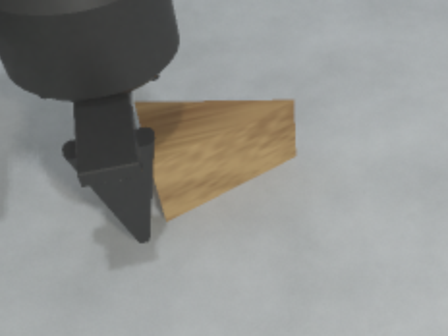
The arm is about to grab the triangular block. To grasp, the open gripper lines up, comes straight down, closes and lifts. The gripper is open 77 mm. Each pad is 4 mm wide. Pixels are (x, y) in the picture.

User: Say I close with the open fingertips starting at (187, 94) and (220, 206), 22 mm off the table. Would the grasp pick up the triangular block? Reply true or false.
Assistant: true
